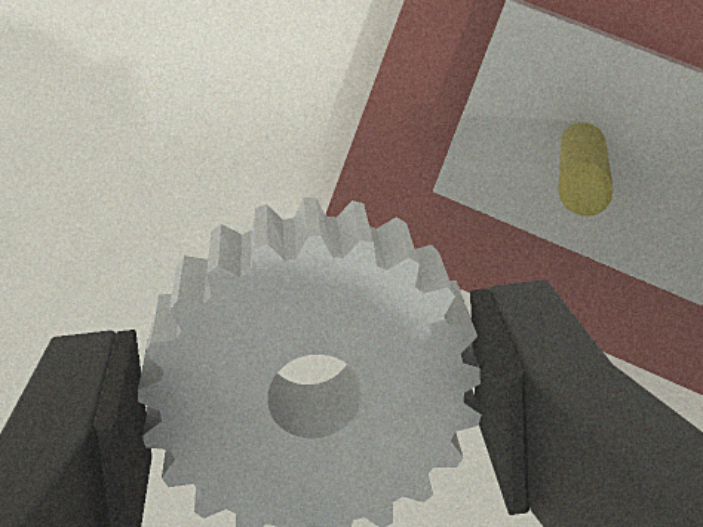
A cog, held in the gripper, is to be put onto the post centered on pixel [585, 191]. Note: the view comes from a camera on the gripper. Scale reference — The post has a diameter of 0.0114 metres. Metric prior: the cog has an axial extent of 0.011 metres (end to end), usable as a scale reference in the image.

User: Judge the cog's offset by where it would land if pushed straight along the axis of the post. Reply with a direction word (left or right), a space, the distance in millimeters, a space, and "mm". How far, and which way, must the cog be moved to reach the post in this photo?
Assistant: right 36 mm

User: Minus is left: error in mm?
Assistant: -36 mm

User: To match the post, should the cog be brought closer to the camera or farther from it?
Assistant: Closer

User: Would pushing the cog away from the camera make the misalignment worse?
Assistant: Yes

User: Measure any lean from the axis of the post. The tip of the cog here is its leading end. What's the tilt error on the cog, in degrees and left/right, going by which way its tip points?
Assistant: 19° left

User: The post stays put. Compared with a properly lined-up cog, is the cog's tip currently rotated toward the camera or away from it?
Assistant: The tip is rotated 4° toward the camera.

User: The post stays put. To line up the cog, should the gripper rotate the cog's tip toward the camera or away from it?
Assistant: Rotate the tip 4° away from the camera.

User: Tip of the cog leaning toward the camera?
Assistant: Yes
